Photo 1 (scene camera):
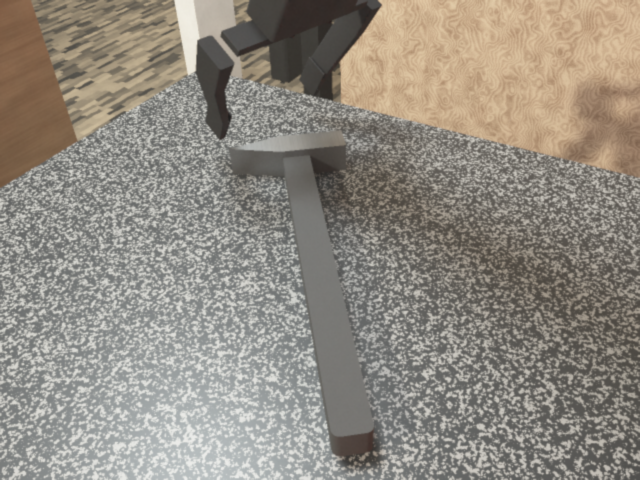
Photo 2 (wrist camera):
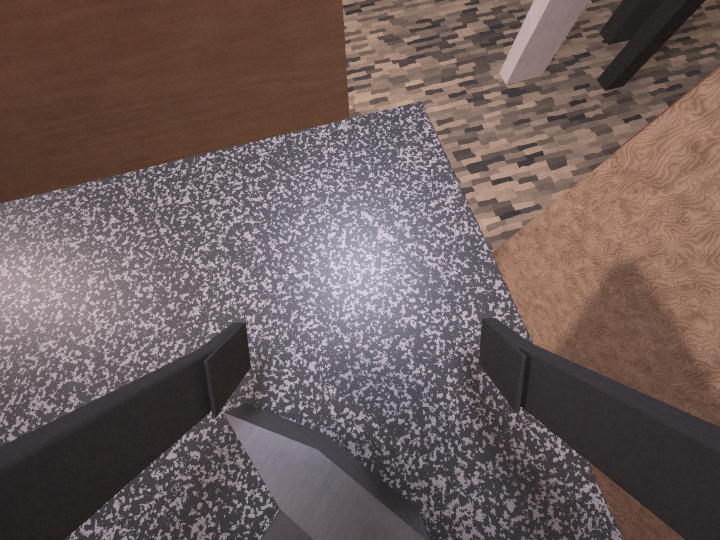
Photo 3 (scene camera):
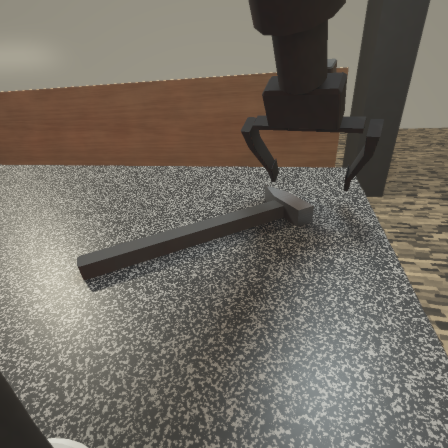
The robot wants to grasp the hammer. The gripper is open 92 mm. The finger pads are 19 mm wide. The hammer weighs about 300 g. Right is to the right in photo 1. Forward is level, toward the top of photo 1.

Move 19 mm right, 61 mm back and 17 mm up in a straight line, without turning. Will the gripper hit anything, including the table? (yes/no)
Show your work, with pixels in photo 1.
Path of the gripper's tip: (264, 107) to (282, 126)
Height above the table: 26 mm to 43 mm
Nothing is in the way.
Answer: no
